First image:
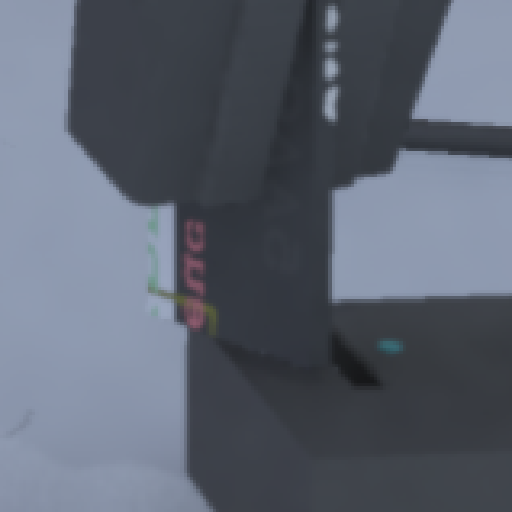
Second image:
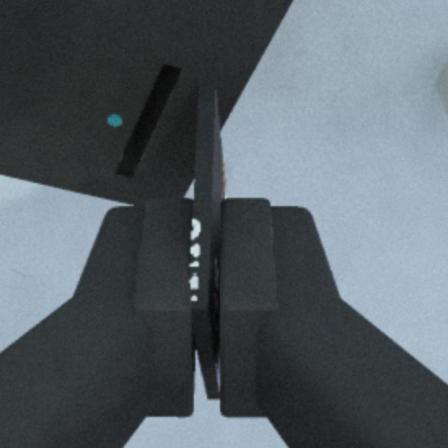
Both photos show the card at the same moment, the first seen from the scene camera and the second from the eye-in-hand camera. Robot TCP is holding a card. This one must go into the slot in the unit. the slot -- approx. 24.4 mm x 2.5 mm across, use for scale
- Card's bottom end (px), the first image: x=236, y=340
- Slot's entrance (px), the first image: x=339, y=351
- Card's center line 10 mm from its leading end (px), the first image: x=237, y=223
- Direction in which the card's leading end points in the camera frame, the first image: [-0.01, 0.94, 0.35]
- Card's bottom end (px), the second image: x=214, y=145
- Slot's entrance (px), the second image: x=146, y=126
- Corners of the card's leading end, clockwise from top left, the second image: x=199, y=85, x=215, y=84, x=227, y=197, x=212, y=197
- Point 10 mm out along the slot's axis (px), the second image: x=140, y=185
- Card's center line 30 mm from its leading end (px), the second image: x=207, y=343
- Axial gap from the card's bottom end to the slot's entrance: 1.7 mm
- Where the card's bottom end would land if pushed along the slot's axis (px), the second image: x=214, y=135
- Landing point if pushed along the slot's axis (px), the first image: x=236, y=359

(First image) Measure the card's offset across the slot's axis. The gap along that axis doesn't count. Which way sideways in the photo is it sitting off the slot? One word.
left

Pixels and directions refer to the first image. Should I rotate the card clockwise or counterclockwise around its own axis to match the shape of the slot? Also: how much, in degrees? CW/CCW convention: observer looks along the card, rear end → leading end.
Clockwise, 23°

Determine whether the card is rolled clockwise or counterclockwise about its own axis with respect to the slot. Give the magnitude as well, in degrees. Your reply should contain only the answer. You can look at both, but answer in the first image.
Counterclockwise, 23°

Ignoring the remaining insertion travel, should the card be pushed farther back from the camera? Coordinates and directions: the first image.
Yes.

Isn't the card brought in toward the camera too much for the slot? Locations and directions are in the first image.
Yes

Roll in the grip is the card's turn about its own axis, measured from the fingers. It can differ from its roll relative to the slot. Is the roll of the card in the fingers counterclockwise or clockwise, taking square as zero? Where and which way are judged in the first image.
Counterclockwise

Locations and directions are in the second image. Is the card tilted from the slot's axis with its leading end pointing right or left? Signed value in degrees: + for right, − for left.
0
